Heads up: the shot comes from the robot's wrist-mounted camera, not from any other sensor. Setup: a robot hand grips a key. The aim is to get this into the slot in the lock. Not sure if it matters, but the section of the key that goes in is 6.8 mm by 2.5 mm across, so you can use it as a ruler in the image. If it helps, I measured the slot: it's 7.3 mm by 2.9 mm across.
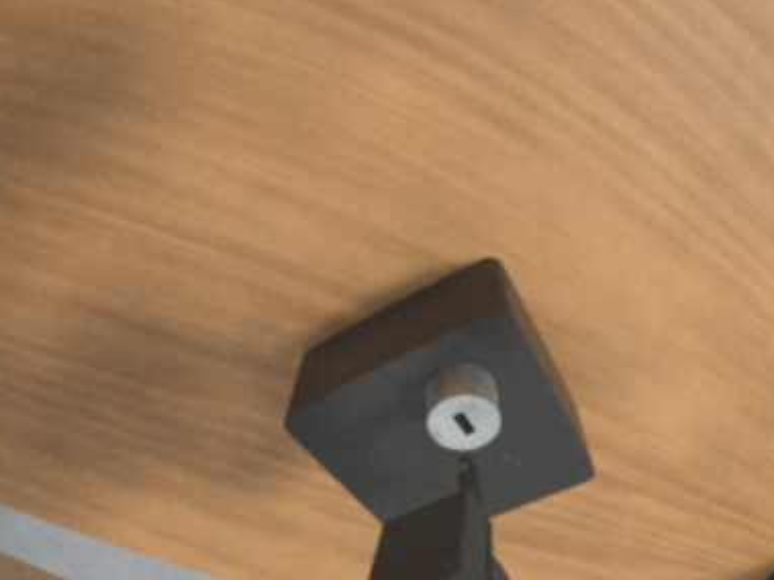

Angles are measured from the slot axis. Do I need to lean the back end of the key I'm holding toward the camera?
Yes.

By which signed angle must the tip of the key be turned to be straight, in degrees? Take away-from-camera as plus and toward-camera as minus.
+9°

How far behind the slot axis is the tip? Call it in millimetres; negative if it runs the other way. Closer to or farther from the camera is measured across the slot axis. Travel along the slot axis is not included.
+0.8

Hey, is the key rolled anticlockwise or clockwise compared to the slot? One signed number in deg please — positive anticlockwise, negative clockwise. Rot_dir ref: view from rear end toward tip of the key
+1

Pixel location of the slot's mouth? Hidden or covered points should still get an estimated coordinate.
[464, 423]

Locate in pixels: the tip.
[464, 457]

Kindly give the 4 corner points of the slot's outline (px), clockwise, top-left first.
[451, 416], [462, 411], [476, 431], [466, 435]

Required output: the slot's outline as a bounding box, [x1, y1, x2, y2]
[451, 411, 476, 435]

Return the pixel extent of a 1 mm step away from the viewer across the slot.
3.2

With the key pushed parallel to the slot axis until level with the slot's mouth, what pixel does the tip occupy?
[462, 426]

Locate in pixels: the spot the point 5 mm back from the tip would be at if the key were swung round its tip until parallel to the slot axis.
[466, 474]

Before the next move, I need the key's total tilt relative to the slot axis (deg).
10°
